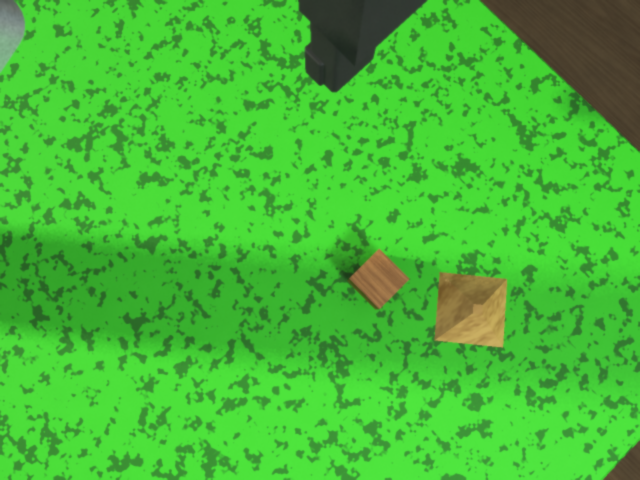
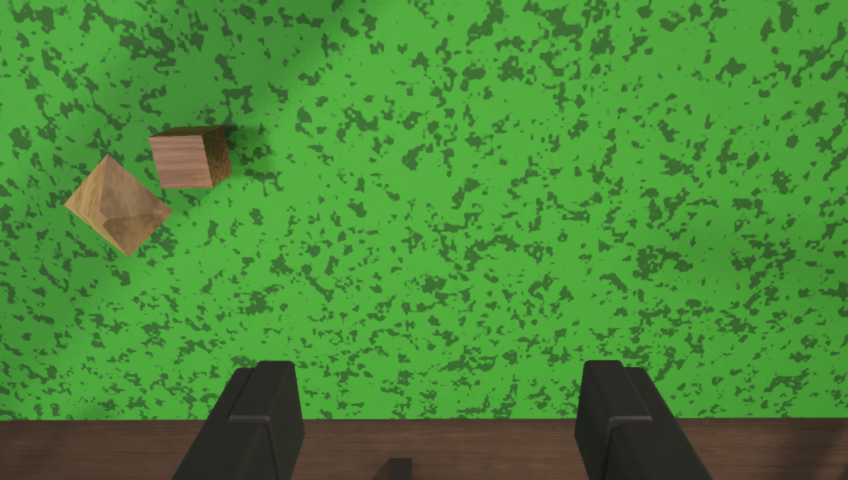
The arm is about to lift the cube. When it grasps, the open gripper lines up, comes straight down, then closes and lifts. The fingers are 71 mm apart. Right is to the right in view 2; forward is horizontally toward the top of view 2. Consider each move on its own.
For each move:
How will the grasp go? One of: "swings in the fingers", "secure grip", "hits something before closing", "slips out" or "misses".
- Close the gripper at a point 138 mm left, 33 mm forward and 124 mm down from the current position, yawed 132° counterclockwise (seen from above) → slips out
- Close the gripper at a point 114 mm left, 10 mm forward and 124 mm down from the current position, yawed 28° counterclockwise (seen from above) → slips out
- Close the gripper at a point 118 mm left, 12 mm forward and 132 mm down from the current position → hits something before closing
